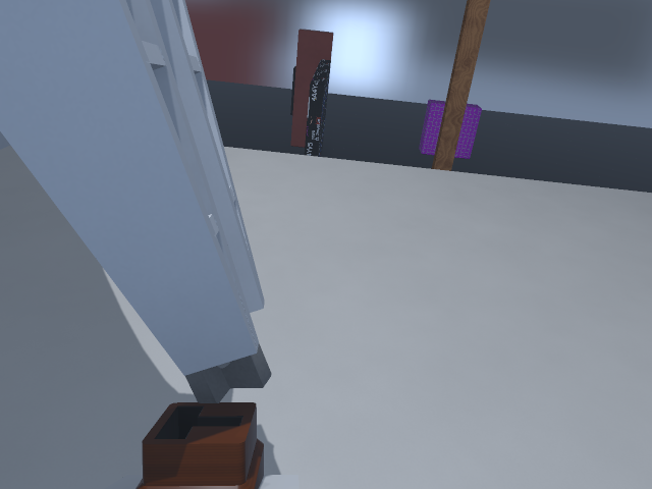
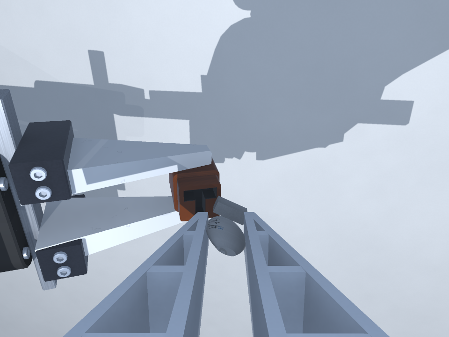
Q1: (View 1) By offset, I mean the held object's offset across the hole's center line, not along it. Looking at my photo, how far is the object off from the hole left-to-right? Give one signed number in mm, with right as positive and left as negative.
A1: +7.6 mm
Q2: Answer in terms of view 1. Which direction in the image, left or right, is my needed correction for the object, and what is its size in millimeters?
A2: Left, 7.6 mm
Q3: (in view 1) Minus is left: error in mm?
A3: 7.6 mm
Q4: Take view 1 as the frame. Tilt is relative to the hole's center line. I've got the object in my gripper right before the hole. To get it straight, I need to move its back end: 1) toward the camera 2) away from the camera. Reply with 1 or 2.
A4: 2
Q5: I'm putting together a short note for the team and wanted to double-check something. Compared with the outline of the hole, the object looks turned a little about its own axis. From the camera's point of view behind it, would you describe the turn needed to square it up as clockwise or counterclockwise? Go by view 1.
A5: Counterclockwise
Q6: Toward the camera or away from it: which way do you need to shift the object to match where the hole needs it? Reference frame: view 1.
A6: Toward
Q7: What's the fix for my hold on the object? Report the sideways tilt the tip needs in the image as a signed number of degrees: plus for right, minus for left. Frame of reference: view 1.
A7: -20°
